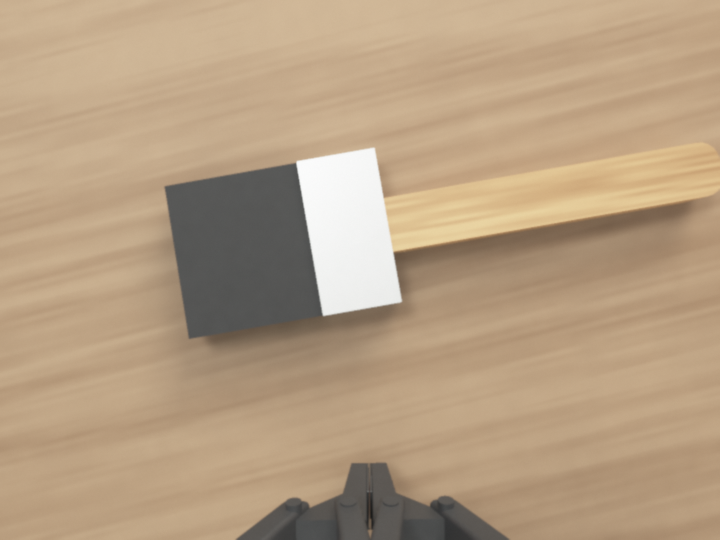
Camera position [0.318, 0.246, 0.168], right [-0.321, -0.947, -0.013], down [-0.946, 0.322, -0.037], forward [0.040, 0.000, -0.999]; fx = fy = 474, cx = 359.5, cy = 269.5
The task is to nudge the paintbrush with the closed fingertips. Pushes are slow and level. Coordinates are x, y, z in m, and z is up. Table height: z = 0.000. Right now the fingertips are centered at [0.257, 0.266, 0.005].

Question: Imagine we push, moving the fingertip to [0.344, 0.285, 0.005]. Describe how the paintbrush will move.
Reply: It slides, and turns clockwise by about 20° (seen from above).
